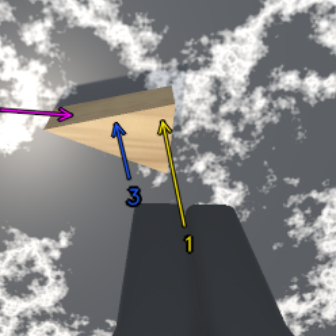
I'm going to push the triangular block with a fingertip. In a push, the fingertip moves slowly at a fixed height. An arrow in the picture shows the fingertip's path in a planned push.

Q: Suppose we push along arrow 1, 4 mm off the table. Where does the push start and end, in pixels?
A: From [184, 226] to [162, 122]

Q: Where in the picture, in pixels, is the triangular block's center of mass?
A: [129, 125]

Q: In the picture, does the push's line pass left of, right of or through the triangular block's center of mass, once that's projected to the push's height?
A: Right of it

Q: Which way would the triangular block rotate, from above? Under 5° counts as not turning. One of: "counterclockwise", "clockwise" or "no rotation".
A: counterclockwise
